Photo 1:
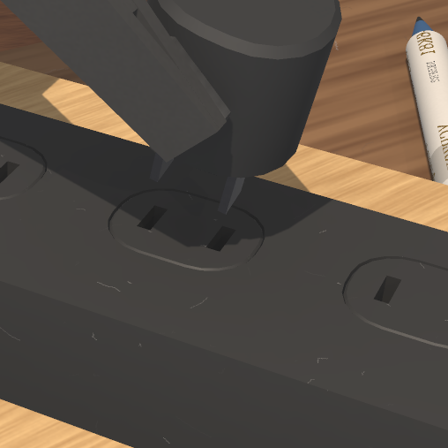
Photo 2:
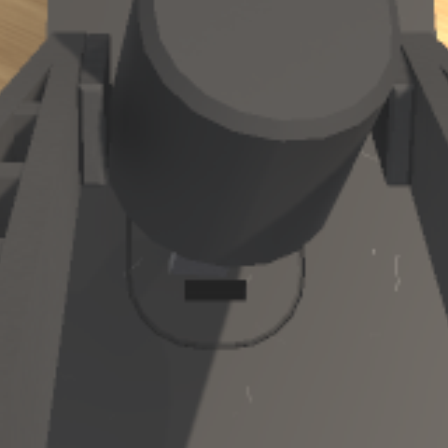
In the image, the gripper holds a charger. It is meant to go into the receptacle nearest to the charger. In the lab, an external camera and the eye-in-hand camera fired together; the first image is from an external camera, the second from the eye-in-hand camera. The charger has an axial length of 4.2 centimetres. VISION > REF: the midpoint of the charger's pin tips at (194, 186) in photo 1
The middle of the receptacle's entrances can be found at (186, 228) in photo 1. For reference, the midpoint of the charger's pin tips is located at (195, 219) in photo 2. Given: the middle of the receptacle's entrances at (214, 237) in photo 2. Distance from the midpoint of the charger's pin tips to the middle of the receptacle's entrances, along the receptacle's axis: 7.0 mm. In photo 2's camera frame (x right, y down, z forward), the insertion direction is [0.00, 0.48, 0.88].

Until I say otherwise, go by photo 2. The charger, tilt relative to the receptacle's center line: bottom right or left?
Left
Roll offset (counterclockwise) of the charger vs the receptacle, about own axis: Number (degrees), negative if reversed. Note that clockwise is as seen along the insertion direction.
0
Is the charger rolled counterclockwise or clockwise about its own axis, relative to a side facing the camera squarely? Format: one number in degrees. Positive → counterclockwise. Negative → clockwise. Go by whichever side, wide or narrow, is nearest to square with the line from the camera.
19
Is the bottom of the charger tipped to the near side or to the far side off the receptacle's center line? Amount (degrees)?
12 degrees to the near side
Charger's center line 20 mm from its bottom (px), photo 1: (218, 99)
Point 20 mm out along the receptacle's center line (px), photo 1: (195, 125)
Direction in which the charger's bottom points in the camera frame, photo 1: [-0.15, 0.65, 0.75]
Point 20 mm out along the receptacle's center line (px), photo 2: (217, 182)
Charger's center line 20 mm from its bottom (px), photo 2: (228, 127)
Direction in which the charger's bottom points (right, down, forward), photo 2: [-0.17, 0.63, 0.76]
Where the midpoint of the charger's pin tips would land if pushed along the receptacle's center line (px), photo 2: (195, 237)
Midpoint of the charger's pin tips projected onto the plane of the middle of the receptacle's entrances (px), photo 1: (191, 221)
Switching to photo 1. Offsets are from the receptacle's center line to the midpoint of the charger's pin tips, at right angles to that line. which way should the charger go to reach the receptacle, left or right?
left
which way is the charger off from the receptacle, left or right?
right
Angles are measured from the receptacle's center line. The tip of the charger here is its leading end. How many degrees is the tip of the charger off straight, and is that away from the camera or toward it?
13°, away from the camera
